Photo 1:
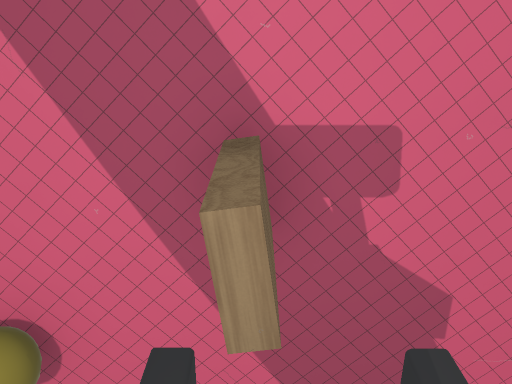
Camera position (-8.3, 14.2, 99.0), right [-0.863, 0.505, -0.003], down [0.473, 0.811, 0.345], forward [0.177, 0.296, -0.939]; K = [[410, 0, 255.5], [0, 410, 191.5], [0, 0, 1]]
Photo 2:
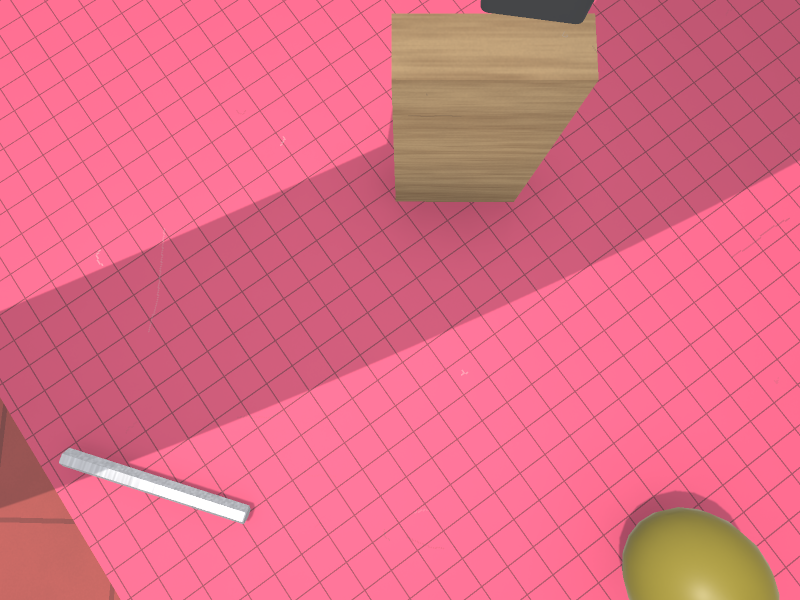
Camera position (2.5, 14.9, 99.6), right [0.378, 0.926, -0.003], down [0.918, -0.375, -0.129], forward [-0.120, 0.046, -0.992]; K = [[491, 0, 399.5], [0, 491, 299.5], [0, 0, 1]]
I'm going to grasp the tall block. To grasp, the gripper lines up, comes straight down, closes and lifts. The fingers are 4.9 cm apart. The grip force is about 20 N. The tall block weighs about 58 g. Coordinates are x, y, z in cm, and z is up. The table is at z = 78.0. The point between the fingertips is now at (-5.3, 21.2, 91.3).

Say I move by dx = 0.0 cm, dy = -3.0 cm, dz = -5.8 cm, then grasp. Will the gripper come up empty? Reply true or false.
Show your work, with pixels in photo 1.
Open fingertips: (171, 193) and (311, 194)
Their height above the table: 7.6 cm
Way in: clear.
The fingers overlap it by 2.1 cm from their tips.
Width at the pads: 1.9 cm
Once gripped, the pads press on it head-on.
Weight: about 58 g
Center of mass: (246, 222), 2.3 cm horizontally from the middle of where it's gripped
The pads can hold that.
Answer: false

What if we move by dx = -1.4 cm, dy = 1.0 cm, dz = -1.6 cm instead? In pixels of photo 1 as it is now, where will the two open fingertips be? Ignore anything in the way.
(265, 340) and (441, 341)

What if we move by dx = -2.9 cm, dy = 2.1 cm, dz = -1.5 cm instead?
(332, 346) and (508, 347)
